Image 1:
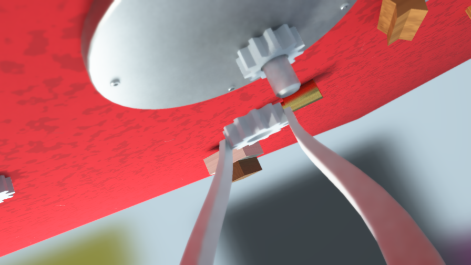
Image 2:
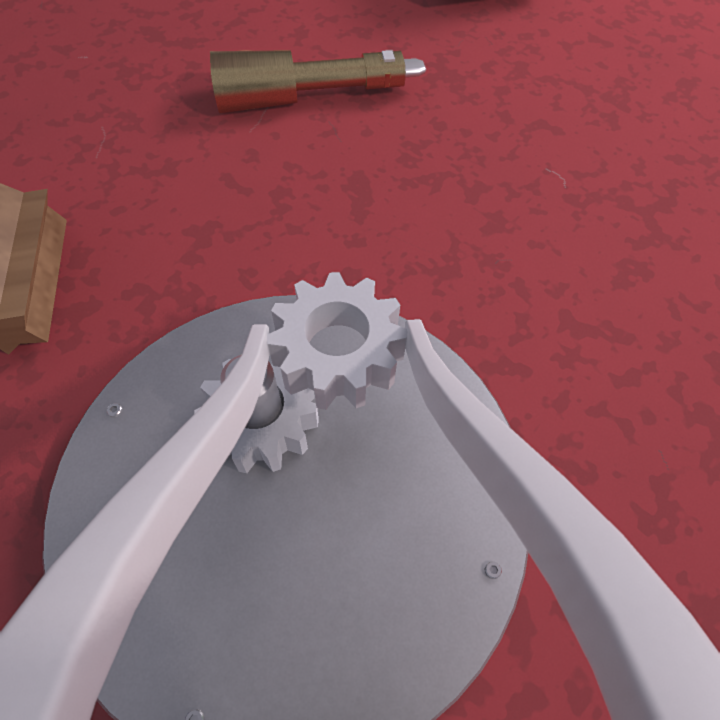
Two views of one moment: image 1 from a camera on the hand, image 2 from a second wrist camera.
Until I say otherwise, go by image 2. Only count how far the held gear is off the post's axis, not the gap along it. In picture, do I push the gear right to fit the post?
No
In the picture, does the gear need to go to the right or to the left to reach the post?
It needs to go to the left.
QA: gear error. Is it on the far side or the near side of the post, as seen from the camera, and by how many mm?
Far side, 1 mm
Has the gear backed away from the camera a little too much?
Yes
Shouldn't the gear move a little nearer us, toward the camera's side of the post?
Yes
